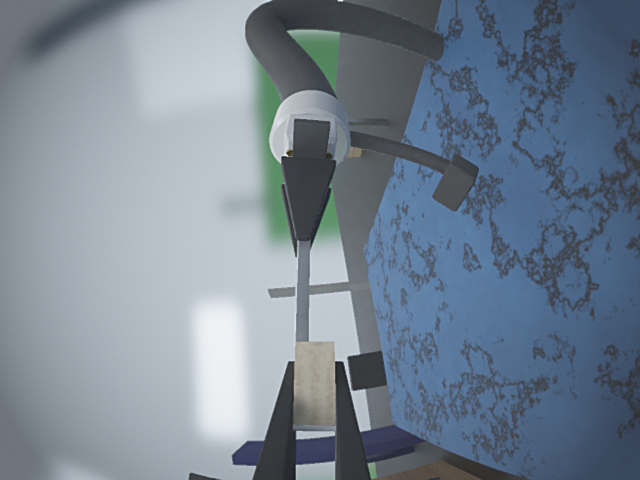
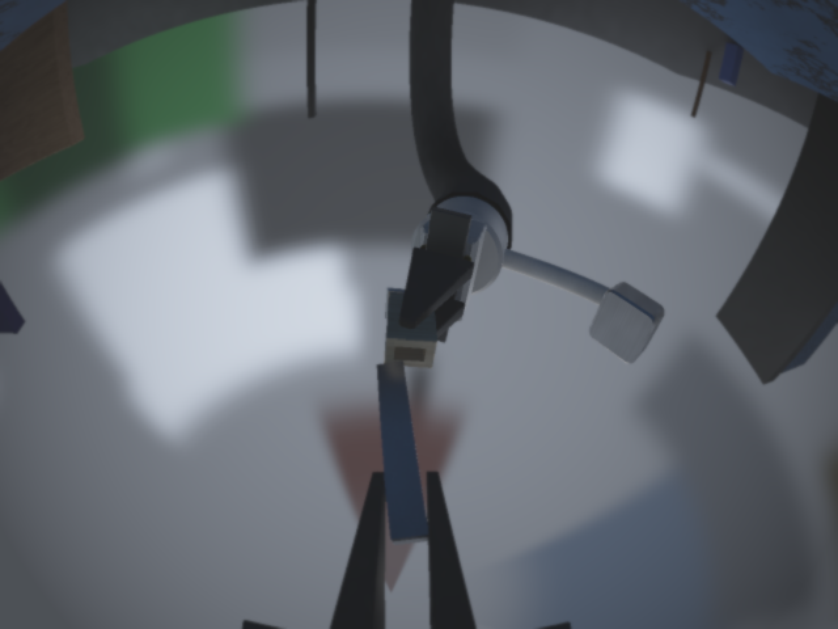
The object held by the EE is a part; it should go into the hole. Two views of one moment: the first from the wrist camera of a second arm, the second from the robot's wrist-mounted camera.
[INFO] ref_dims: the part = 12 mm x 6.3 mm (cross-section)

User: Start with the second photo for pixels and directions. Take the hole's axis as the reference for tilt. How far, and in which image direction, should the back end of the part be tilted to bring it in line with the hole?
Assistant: 6° to the left
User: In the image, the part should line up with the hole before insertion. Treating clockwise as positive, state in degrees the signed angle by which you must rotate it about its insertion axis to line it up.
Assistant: +11°
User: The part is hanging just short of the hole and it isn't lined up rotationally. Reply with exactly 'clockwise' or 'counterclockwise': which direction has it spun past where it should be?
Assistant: counterclockwise
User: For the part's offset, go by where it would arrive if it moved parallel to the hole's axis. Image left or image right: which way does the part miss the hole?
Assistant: Image left
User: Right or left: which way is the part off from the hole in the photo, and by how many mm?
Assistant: Left, 8 mm
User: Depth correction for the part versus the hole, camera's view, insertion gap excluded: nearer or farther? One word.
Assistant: nearer
